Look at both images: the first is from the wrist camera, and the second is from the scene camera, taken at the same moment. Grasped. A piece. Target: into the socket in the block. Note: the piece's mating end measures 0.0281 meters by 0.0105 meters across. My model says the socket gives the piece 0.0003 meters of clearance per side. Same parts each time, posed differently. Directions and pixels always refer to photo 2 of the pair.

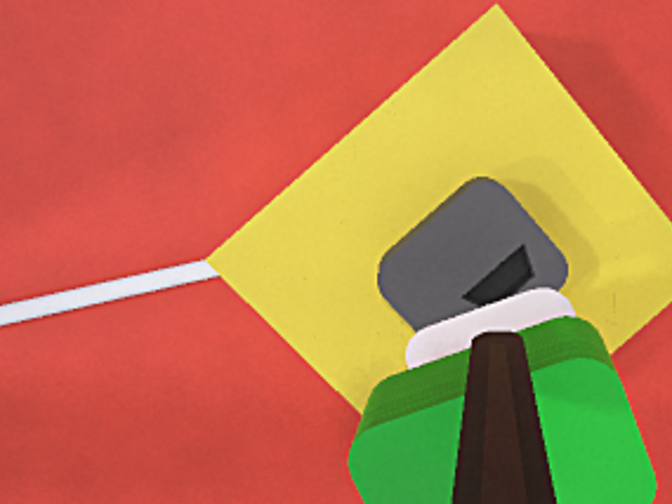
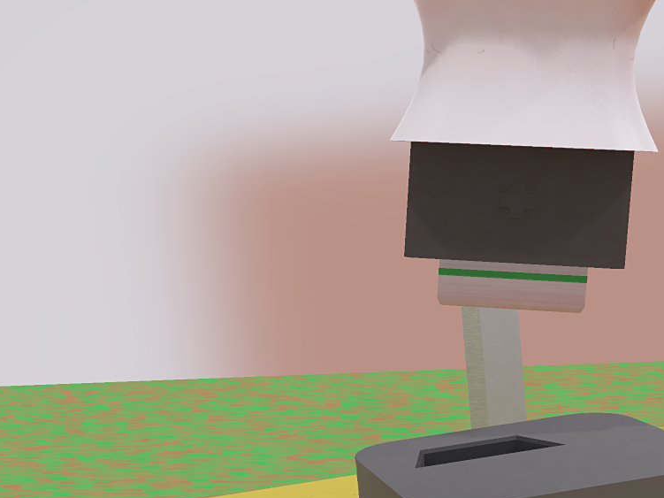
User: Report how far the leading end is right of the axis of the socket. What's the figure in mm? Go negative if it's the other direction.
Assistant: 7.9
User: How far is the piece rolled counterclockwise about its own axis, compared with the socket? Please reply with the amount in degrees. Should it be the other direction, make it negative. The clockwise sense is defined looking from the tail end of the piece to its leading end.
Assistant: -20
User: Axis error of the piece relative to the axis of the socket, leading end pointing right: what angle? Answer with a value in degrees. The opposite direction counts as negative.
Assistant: -8
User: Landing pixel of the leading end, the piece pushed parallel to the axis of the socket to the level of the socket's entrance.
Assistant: (519, 443)

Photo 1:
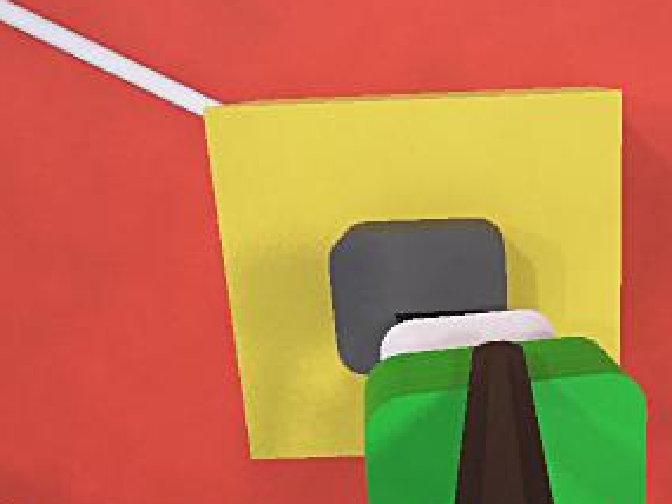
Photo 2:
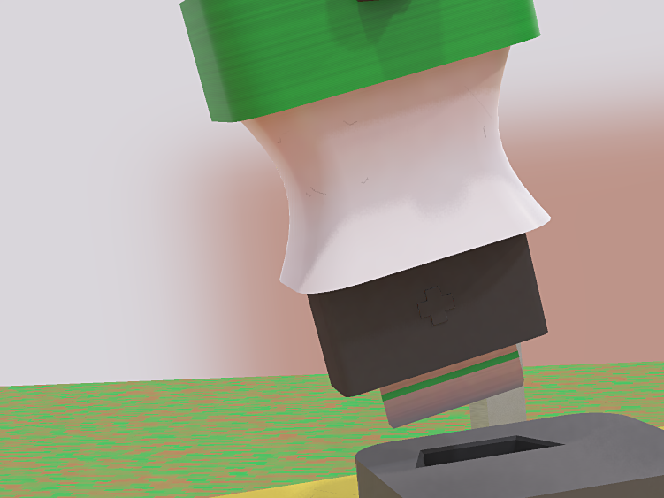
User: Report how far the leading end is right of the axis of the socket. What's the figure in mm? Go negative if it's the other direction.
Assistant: -5.1
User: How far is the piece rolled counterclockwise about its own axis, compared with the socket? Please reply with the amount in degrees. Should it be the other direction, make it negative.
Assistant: 0
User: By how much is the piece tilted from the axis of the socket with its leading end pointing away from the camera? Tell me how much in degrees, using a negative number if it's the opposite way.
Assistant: 6
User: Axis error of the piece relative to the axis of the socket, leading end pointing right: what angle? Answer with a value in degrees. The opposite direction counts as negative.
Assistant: 8
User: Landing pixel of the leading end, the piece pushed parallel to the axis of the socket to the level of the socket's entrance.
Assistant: (454, 456)
